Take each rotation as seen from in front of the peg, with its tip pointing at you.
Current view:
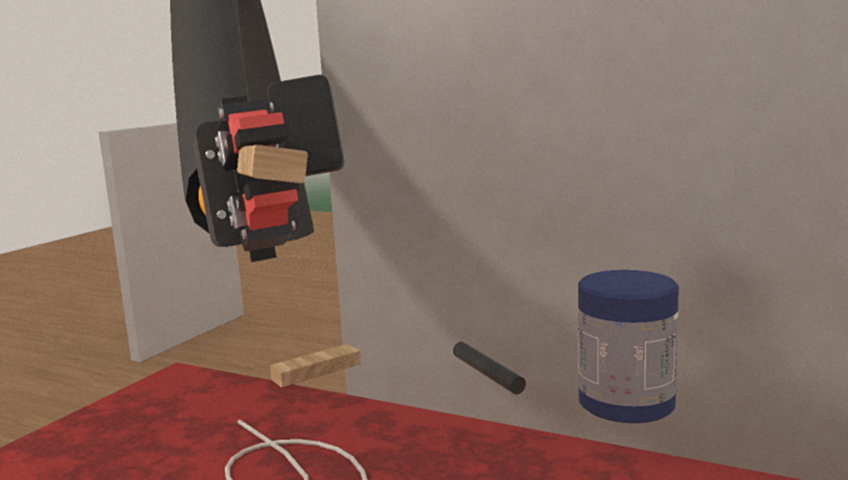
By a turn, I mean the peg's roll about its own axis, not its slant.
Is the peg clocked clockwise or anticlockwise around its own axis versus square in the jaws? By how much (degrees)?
Clockwise, 16°
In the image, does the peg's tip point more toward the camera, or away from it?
Toward
